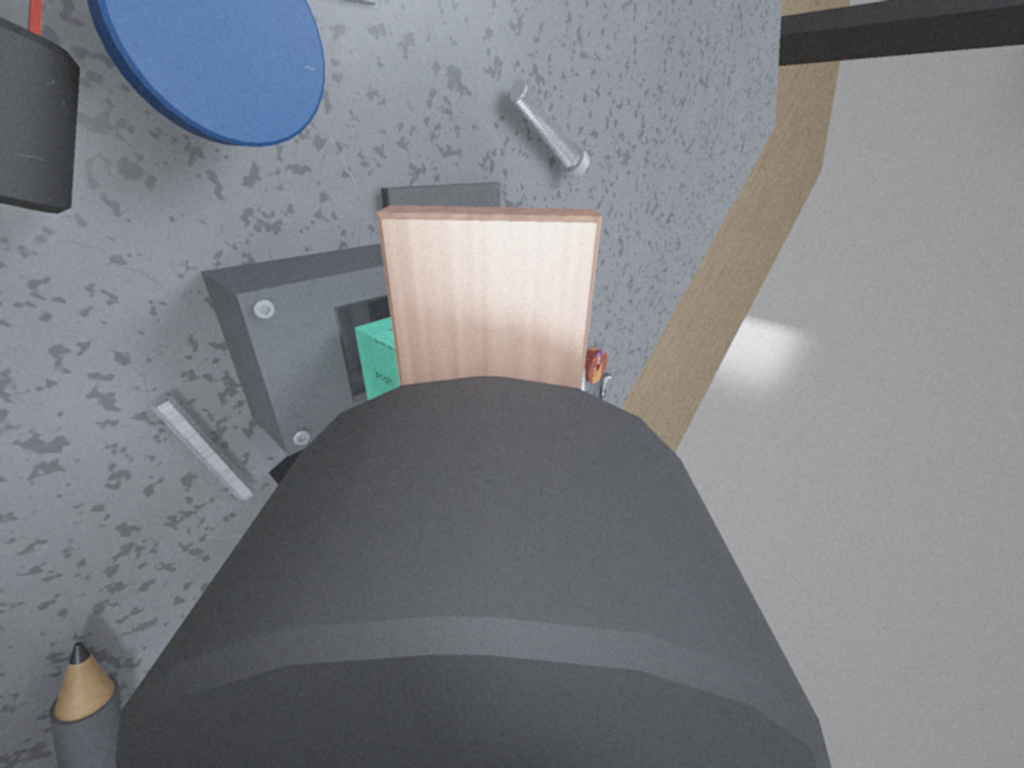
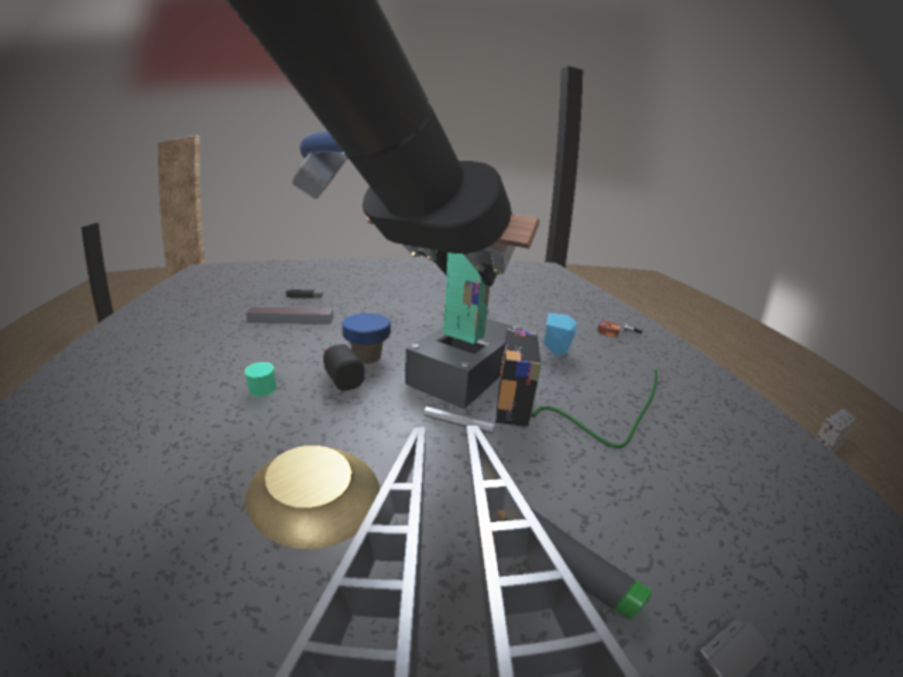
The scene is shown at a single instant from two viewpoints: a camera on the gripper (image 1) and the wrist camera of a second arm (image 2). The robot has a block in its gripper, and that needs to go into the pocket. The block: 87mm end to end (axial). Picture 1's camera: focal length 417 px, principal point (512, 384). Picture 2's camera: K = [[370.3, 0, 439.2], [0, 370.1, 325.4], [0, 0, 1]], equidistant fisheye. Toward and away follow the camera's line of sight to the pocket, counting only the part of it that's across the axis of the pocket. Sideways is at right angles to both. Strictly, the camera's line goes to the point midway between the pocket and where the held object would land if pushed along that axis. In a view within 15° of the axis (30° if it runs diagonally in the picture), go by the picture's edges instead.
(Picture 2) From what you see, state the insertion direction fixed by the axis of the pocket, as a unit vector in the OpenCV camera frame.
[-0.05, 0.92, 0.38]
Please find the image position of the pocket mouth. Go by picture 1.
(376, 347)
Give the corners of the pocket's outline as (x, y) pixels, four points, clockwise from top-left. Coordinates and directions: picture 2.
(438, 340), (452, 332), (487, 343), (473, 352)
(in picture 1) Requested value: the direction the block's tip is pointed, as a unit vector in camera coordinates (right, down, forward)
[-0.74, -0.35, 0.58]
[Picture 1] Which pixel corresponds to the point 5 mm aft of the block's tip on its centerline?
(391, 363)
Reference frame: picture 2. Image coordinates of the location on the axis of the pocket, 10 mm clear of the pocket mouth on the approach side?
(463, 331)
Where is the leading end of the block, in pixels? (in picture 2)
(463, 335)
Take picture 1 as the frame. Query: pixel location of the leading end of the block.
(383, 358)
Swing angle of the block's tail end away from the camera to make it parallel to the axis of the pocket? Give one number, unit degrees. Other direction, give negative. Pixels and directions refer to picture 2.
0
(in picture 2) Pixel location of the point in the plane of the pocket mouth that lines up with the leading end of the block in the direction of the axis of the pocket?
(463, 343)
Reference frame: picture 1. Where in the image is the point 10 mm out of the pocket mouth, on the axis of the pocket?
(391, 356)
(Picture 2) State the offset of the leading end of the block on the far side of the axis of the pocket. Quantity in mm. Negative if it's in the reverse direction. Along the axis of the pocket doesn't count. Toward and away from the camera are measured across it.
-2.3
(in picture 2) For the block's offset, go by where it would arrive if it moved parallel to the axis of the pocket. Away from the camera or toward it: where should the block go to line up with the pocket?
Away from it
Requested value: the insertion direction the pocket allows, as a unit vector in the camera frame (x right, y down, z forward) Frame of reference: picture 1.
[-0.73, -0.35, 0.58]
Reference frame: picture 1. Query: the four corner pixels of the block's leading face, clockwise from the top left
(354, 327), (399, 314), (408, 385), (367, 402)
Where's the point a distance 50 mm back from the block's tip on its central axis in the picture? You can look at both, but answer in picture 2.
(468, 276)
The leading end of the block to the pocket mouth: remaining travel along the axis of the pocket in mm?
7.1 mm
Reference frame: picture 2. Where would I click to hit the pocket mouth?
(462, 342)
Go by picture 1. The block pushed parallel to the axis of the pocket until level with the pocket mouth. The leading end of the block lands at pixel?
(372, 352)
